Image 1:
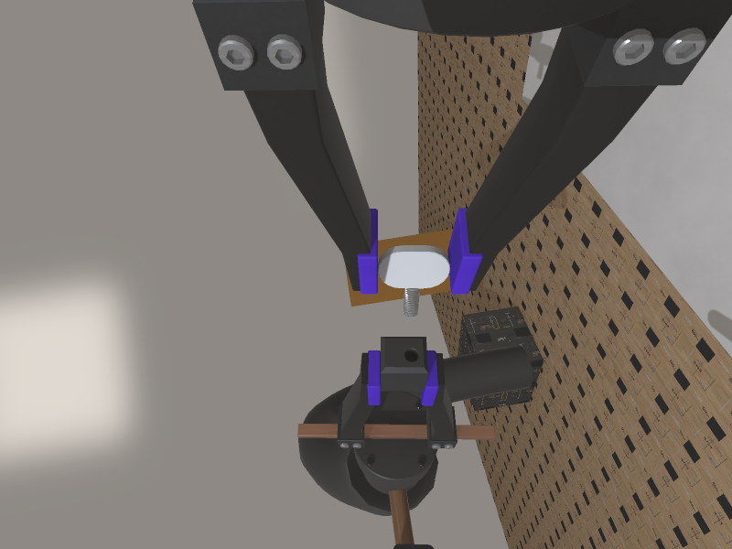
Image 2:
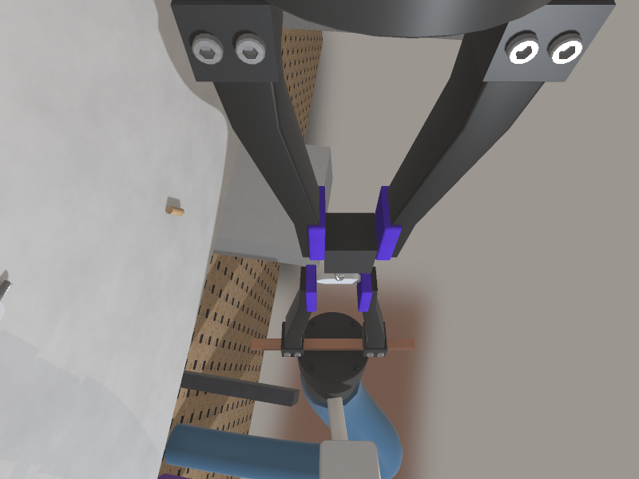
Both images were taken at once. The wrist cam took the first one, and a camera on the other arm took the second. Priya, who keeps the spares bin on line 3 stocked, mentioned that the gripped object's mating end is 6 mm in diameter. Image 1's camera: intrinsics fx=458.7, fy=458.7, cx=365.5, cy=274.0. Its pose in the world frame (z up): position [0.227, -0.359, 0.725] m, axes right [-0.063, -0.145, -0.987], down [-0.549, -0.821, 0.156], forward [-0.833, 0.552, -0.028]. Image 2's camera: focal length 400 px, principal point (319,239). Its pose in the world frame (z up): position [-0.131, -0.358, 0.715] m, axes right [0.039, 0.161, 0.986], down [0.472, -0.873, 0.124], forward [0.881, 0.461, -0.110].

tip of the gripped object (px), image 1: (410,312)
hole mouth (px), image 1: (411,355)
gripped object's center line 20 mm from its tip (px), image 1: (413,276)
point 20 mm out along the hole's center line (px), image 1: (414,335)
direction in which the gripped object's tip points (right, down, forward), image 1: [0.02, 0.73, 0.69]
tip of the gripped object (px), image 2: (340,271)
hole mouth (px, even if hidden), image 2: (339,259)
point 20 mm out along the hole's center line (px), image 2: (337,276)
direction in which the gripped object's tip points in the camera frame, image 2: [0.00, -0.26, -0.97]
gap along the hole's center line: 27.7 mm
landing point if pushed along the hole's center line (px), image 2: (343,247)
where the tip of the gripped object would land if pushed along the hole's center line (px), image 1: (407,342)

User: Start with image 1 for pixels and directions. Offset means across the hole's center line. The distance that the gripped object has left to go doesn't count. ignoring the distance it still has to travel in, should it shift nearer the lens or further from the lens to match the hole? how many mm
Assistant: nearer the lens, 5.8 mm

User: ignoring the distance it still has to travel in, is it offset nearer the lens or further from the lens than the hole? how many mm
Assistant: further from the lens, 5.8 mm

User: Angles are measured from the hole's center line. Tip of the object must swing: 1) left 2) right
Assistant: 1

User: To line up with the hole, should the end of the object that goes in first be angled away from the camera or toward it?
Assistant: away

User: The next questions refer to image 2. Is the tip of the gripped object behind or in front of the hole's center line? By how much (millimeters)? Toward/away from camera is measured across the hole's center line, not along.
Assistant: 6.3 mm behind

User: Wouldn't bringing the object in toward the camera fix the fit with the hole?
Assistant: Yes
